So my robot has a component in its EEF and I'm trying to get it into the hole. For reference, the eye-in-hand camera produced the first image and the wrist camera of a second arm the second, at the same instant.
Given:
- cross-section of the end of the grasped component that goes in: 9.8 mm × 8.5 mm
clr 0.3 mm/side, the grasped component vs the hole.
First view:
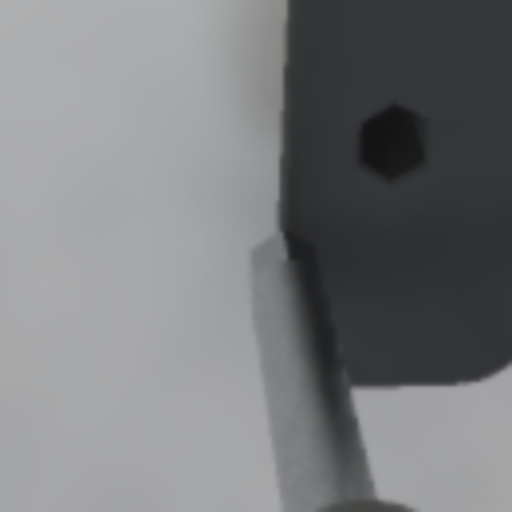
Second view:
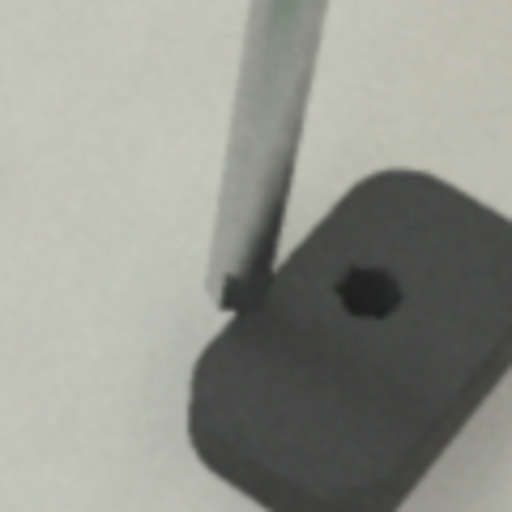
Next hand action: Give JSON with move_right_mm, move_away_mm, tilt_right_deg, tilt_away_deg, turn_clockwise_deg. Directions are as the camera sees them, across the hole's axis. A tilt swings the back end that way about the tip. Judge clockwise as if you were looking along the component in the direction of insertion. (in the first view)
{"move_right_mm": 18.2, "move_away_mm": -10.4, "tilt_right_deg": -2, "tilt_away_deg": 4, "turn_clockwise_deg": 3}
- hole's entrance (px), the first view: [394, 144]
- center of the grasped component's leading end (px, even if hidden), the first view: [282, 264]
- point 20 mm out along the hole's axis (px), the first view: [416, 214]
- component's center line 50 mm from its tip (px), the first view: [322, 466]
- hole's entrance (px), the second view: [369, 291]
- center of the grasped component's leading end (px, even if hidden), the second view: [235, 292]
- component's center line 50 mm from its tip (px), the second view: [279, 57]
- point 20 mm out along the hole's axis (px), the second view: [386, 212]
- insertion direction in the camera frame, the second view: [-0.02, 0.53, 0.85]
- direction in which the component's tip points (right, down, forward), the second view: [-0.07, 0.58, 0.81]
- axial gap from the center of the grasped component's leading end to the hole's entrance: 2.8 mm
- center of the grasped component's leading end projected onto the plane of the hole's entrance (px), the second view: [234, 303]
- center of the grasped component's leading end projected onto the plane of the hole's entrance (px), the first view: [280, 254]
